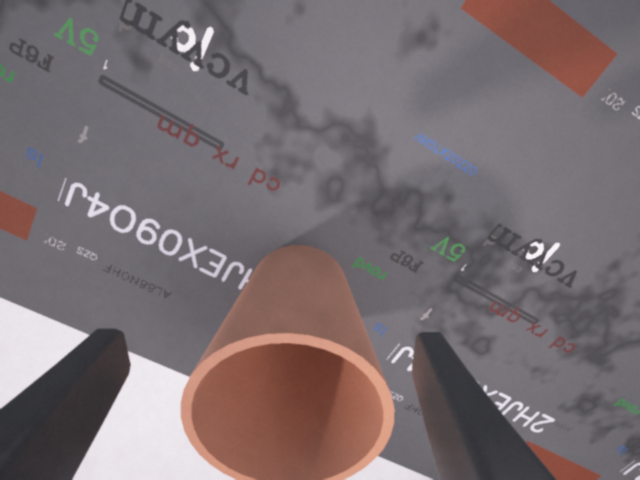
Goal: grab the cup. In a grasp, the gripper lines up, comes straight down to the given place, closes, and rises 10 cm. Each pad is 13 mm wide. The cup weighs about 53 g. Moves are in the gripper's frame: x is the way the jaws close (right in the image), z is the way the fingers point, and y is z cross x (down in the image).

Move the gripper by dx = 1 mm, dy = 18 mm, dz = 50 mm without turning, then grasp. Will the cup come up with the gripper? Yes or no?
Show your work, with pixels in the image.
Open fingertips: [201, 298] and [381, 300]
Their height above the table: 58 mm
Way in: clear.
The fingers overlap it by 26 mm from their tips.
They meet a corner or a slope.
That's too steep for friction to hold.
Answer: No
